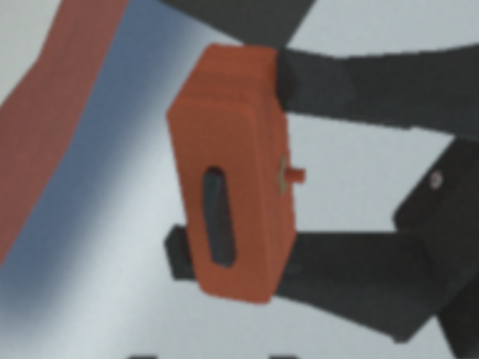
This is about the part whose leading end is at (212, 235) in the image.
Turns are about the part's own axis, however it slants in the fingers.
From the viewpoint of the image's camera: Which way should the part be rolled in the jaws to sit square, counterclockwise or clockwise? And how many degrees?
Clockwise, 30°

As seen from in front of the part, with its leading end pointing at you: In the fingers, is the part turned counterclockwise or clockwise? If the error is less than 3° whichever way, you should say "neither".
Counterclockwise

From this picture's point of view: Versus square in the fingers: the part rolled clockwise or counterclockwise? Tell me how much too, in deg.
Counterclockwise, 30°
